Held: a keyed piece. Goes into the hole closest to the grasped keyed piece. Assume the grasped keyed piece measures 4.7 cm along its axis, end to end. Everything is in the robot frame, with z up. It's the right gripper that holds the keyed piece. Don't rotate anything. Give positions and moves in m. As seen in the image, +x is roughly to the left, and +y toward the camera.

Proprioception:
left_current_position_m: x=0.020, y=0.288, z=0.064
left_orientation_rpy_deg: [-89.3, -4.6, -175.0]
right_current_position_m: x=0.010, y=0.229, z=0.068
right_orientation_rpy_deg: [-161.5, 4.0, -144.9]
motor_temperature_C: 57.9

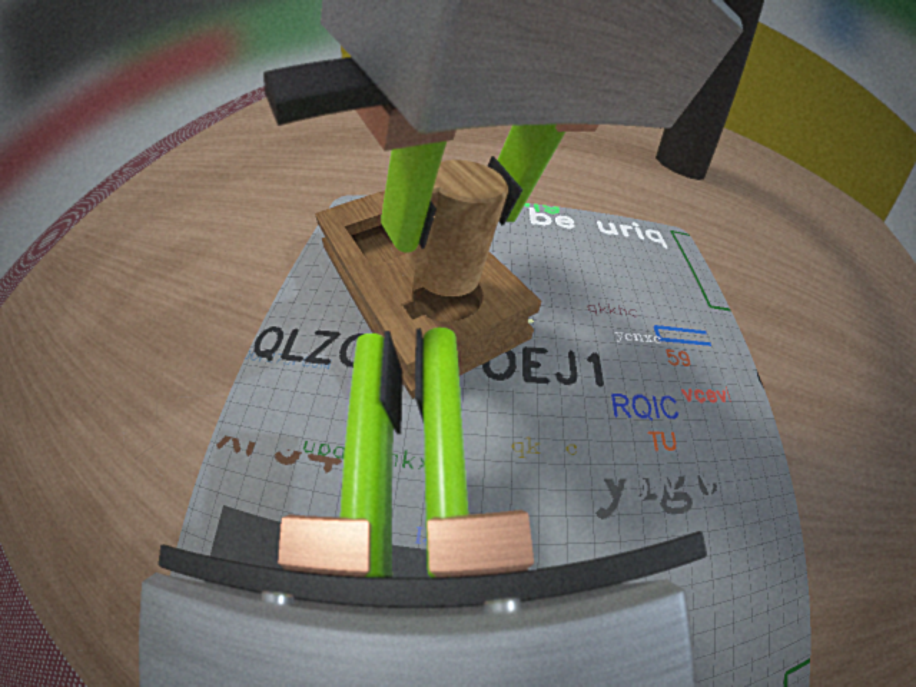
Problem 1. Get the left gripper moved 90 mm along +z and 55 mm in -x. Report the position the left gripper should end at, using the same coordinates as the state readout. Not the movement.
x=-0.035, y=0.288, z=0.154
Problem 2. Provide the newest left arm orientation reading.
[-89.3, -4.6, -175.0]
